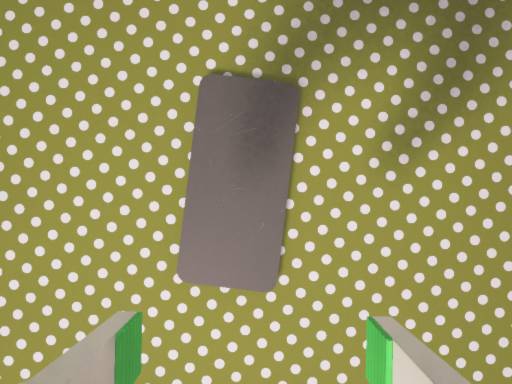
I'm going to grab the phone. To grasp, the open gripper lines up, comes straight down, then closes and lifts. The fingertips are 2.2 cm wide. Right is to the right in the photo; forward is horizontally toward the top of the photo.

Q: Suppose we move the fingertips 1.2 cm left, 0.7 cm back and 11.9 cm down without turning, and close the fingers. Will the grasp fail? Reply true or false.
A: true

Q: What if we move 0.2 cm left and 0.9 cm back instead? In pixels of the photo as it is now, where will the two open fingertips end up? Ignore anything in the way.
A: (135, 365) and (359, 369)

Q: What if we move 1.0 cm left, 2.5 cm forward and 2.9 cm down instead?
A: (145, 257) and (322, 260)

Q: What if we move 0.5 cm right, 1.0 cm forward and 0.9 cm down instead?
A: (162, 305) and (370, 309)

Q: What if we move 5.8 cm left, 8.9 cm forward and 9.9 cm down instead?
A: (112, 144) and (231, 146)

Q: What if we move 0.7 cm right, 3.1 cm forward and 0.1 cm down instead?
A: (162, 258) and (384, 263)

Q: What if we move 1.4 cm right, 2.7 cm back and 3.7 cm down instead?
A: (199, 360) and (368, 363)

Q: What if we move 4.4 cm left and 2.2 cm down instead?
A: (61, 317) and (248, 321)

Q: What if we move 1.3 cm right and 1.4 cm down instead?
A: (185, 325) and (384, 329)
